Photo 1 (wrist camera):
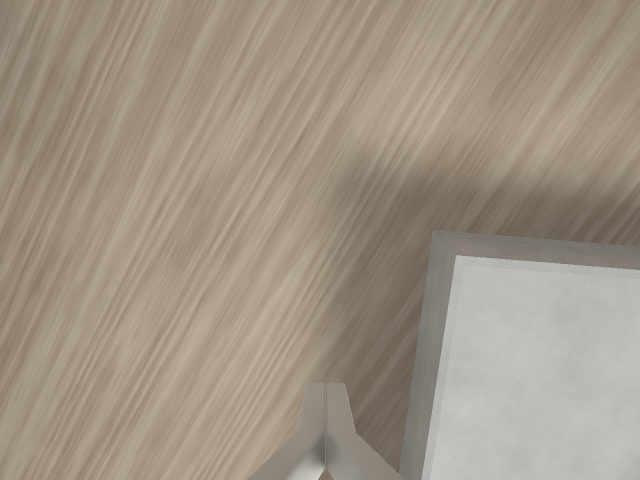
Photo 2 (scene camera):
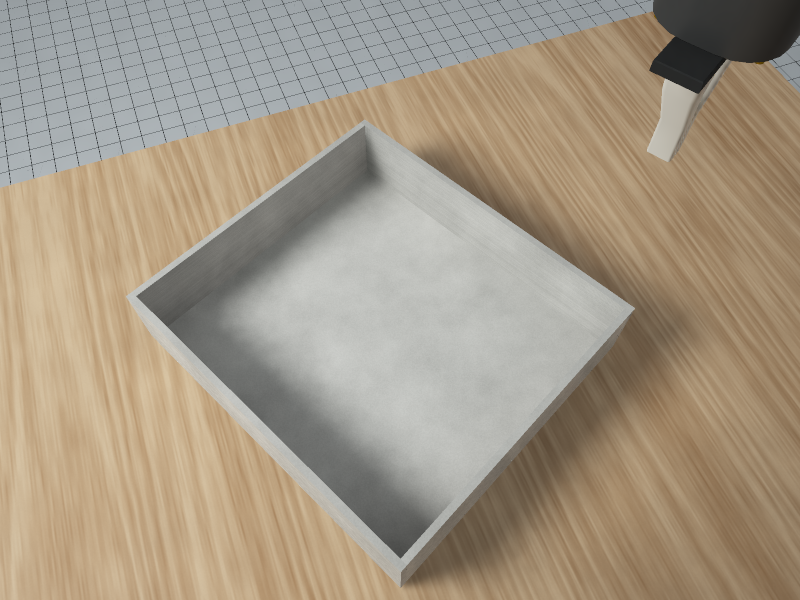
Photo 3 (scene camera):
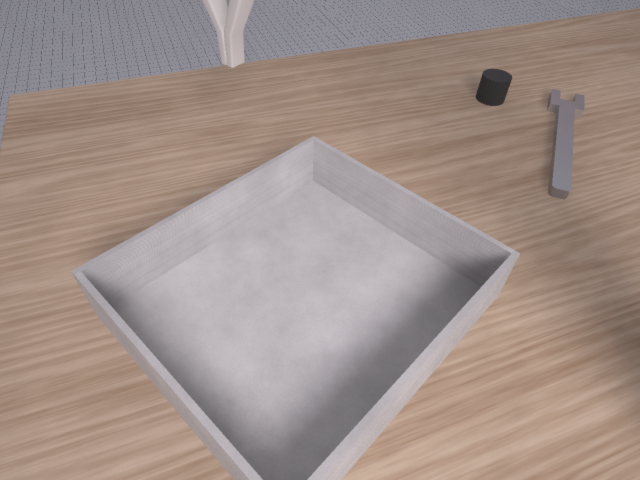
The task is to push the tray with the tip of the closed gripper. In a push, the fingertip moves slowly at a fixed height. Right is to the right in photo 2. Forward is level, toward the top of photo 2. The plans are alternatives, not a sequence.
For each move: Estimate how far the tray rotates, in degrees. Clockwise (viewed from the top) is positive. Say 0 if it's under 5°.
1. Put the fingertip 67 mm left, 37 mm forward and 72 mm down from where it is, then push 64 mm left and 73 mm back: 0
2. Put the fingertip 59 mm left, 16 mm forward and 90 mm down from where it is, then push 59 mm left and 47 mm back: 0
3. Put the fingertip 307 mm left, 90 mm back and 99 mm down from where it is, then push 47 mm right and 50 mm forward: 15
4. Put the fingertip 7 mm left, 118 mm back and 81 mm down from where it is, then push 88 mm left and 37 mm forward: 0
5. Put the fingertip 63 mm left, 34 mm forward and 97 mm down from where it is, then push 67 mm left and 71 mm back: 0
